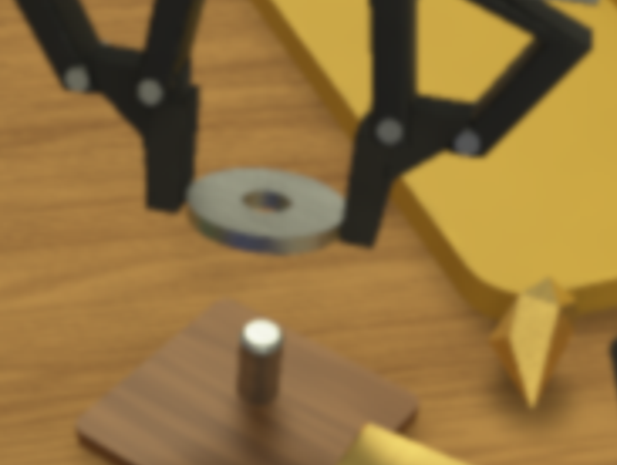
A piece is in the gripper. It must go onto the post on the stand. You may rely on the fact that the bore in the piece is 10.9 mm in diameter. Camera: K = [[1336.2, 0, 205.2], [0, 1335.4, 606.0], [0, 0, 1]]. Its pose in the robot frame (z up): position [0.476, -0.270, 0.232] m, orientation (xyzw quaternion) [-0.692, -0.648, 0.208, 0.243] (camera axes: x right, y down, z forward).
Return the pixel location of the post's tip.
(262, 332)

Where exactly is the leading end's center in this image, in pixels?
(264, 219)

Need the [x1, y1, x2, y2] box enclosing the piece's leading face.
[185, 186, 343, 255]

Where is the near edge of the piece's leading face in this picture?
(262, 255)

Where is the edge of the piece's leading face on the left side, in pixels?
(186, 211)

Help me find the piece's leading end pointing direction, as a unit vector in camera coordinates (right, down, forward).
[-0.08, 0.76, 0.65]

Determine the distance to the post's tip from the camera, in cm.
31.6 cm

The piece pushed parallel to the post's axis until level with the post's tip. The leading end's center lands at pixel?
(256, 330)

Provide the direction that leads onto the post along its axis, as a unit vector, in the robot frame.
[0.00, 0.00, -1.00]

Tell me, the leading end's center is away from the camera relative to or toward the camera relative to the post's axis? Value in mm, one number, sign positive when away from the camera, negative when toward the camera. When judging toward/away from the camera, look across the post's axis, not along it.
1

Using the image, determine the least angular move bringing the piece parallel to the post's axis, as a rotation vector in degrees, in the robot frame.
[4, 12, 0]

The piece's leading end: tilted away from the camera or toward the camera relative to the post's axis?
Toward

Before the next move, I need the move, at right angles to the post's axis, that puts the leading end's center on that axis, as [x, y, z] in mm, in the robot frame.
[0.8, 1.1, 0.0]

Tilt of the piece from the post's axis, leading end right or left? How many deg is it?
2.0° left

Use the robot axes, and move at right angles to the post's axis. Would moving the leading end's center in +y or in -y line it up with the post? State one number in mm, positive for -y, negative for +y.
-1
